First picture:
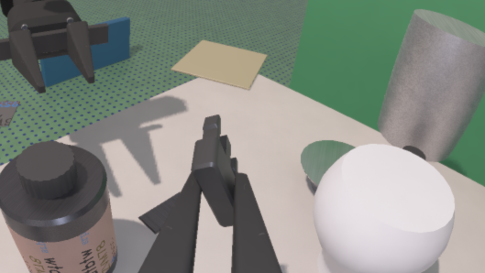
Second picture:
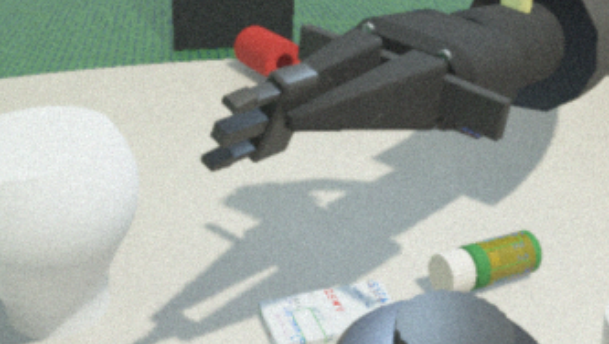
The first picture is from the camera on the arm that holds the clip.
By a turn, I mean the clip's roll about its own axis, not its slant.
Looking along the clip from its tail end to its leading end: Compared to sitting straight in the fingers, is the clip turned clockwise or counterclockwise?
Counterclockwise
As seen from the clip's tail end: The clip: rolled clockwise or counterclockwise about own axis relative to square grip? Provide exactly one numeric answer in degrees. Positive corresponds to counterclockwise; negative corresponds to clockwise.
+21
